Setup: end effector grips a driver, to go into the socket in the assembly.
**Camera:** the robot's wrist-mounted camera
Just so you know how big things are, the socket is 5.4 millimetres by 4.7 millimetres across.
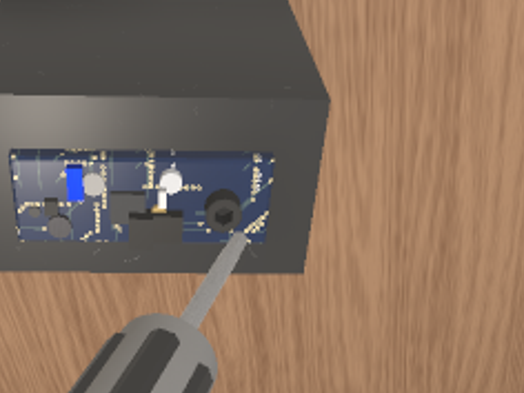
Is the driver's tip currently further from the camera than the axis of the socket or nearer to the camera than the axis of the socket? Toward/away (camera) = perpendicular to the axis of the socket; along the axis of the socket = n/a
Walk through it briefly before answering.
Tip at [239, 239], socket at [223, 216]
Gap along the axis ≈ 16.3 mm
Pushed straight in, it lands at [235, 209]
Its miss has a component of 5.8 px nearer to the camera
Scale that way ≈ 3.31 px/mm
Offset = 5.8 / 3.31 = 1.8 mm
Answer: nearer
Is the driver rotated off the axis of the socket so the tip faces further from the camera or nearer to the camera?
further
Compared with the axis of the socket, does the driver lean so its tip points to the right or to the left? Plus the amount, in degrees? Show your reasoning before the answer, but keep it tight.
Tip at [239, 239]
50 mm back along its center line: [180, 336]
If it were straight, that would be at [258, 357]
The difference has a component of 73.0 px to the left
At about 4.71 px/mm, that's 73.0 / 4.71 = 15.5 mm
Its back end leans asin(15.5 / 50) = 18° that way, so its tip points to the right
Answer: right, 18 degrees
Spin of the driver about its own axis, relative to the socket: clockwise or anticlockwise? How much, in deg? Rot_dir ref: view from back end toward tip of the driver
Hard to tell from this view: somewhere between 24 degrees clockwise and 11 degrees anticlockwise. I'd look again from closer, or from another side.
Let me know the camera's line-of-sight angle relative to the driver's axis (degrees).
28 degrees
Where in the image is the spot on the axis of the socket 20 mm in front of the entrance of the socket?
[228, 254]
